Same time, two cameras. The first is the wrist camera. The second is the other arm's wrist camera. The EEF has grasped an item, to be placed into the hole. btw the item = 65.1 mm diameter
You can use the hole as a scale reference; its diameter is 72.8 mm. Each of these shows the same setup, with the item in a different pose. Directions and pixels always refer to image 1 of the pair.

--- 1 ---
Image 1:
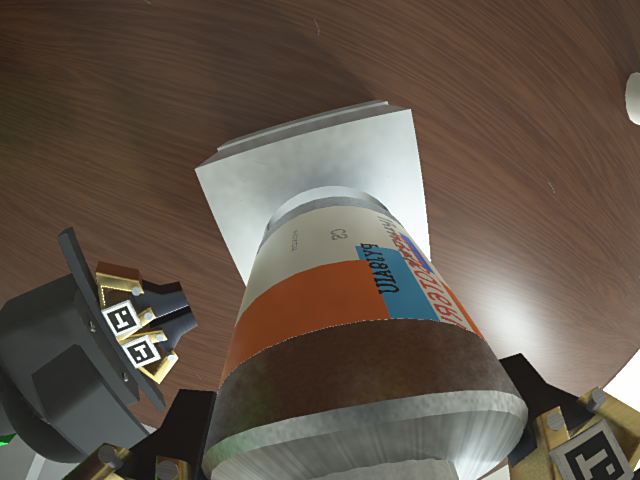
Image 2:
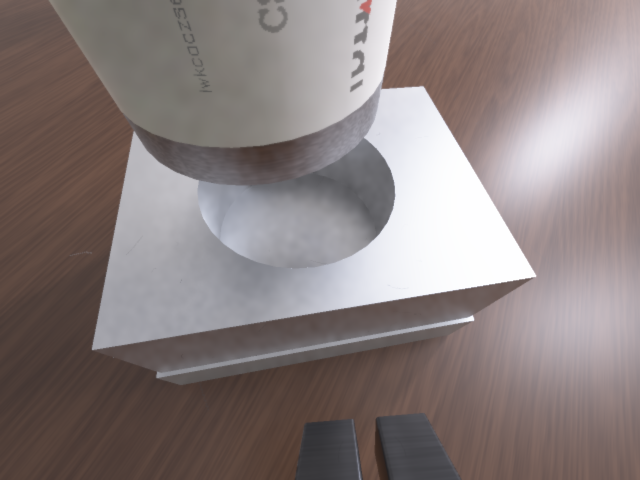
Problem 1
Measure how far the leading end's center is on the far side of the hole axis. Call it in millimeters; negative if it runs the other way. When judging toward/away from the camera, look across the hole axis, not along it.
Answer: -10.2
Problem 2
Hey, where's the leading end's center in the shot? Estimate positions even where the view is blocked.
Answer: x=336, y=273
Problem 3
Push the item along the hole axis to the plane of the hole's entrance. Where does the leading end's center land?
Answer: x=330, y=236

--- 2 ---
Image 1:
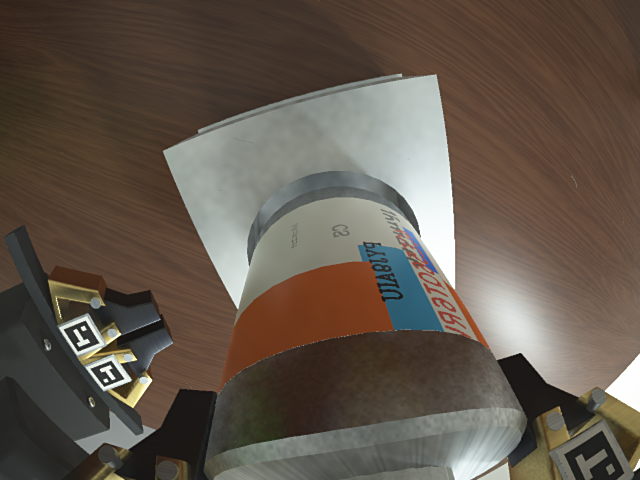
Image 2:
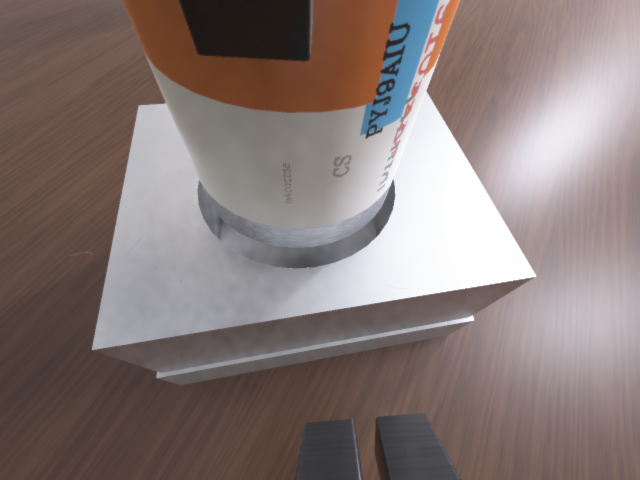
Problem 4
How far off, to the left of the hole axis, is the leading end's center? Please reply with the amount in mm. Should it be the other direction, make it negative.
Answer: 0.0
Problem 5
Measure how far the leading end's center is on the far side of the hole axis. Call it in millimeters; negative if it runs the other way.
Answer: 0.0
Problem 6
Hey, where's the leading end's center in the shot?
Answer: x=336, y=263
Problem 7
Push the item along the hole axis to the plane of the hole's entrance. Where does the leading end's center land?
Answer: x=335, y=257

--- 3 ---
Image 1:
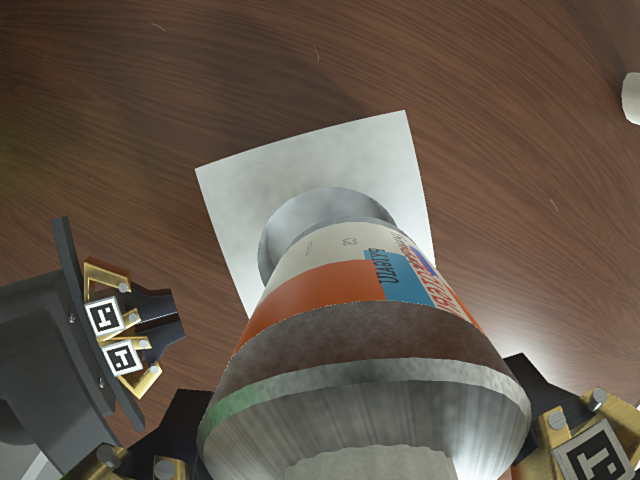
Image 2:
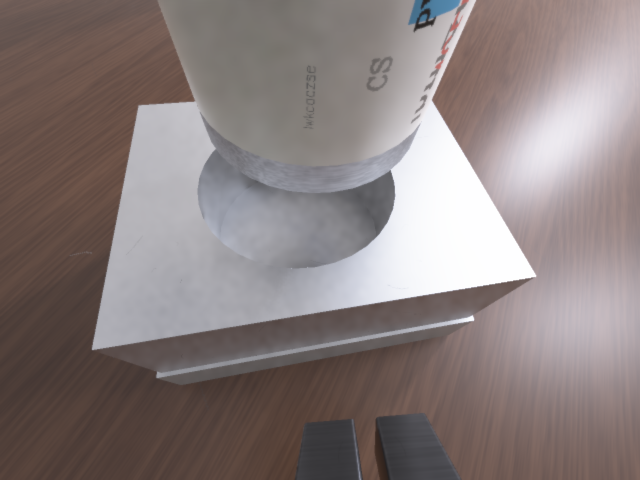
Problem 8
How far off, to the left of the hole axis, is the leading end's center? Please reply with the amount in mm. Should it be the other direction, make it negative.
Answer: -5.9
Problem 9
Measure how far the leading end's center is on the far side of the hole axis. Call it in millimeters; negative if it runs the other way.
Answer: +5.4
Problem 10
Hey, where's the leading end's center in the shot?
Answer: x=352, y=291
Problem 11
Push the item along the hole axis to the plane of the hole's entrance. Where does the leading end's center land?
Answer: x=345, y=268

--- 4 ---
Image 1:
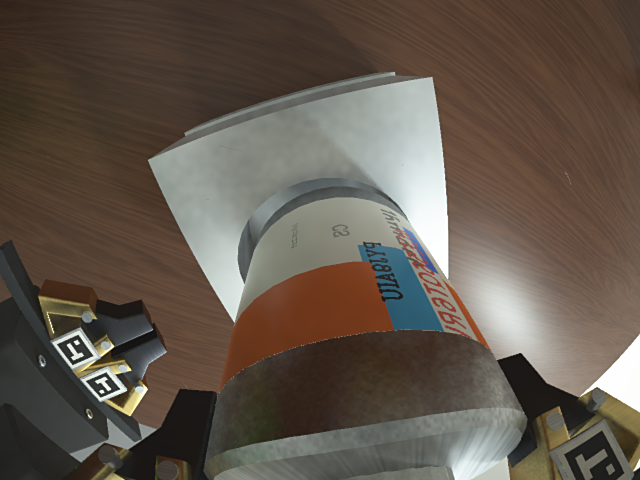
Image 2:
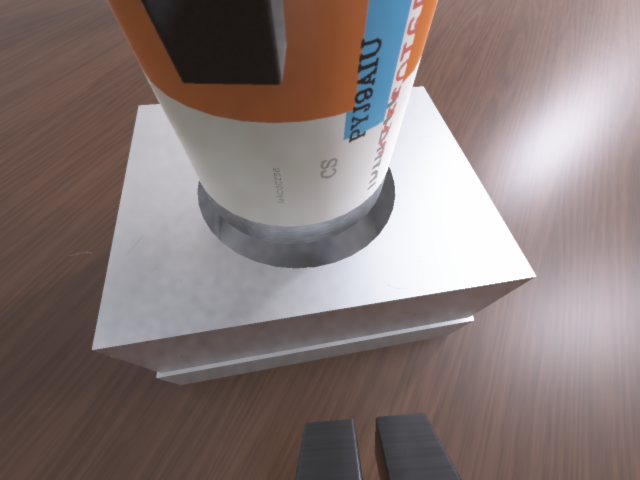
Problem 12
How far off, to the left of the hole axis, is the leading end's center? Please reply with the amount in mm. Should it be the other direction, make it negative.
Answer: -3.5
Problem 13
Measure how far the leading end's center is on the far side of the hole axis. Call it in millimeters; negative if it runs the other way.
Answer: -0.8
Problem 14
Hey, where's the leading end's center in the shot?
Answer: x=336, y=263
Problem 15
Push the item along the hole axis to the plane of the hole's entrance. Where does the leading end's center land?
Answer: x=336, y=260

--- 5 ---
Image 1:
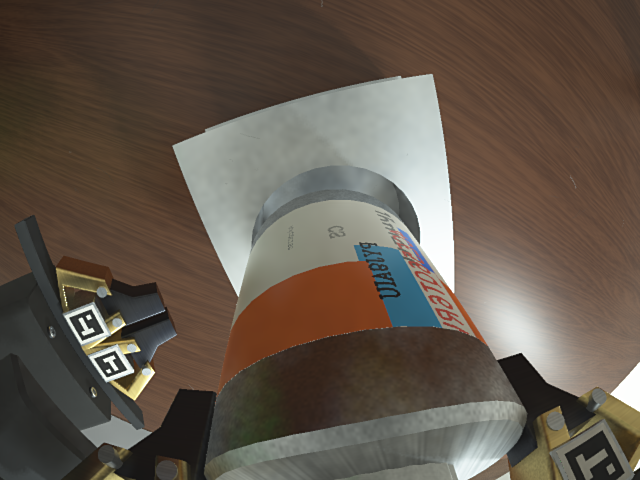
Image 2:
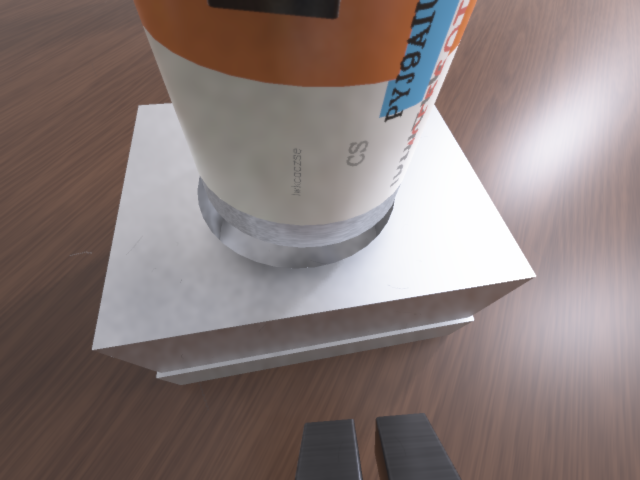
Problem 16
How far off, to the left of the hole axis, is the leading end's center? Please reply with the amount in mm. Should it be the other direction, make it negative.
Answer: +3.2
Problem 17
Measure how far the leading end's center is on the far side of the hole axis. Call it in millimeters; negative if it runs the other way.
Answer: +1.6
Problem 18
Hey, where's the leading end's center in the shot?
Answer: x=332, y=266
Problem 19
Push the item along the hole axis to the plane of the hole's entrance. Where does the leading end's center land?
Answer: x=330, y=254
